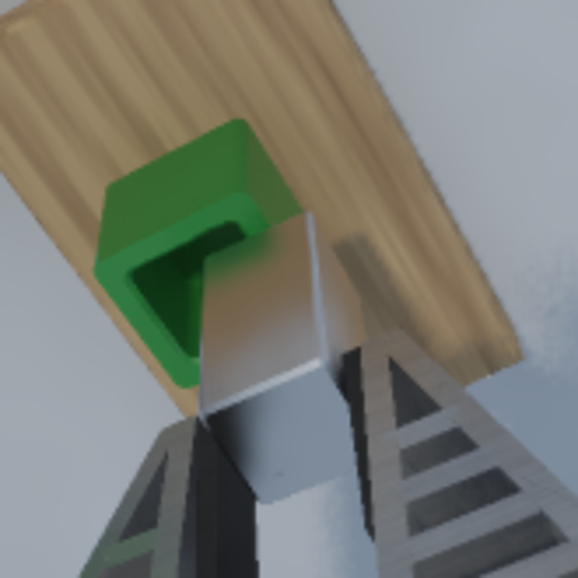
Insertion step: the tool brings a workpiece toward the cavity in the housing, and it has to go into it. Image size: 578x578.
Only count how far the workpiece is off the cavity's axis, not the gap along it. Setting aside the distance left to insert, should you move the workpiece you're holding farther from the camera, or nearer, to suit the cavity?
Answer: Farther
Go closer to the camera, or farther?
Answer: Farther.
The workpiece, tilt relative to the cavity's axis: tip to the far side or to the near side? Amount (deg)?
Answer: far side, 1°
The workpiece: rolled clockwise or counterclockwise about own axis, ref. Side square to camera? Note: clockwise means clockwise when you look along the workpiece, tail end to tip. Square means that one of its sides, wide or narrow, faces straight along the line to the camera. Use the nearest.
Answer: counterclockwise
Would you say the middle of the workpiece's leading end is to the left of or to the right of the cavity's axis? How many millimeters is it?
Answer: right, 8.8 mm
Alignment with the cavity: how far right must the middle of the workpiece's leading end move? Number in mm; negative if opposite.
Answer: -8.8
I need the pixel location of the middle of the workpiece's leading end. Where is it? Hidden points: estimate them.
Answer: (281,279)
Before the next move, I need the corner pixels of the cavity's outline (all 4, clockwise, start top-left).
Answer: (125,276), (234,221), (295,313), (190,363)
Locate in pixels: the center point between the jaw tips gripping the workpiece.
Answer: (296,409)
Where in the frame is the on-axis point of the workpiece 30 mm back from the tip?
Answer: (292,430)
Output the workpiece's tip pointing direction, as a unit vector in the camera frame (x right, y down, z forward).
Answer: [-0.08, -0.53, 0.84]
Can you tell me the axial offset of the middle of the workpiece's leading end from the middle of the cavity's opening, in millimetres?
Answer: 2.0 mm
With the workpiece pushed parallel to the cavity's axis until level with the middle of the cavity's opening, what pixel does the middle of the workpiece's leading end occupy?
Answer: (281,270)
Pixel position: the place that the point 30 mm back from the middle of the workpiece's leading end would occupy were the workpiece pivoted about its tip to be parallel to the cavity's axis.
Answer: (293,434)
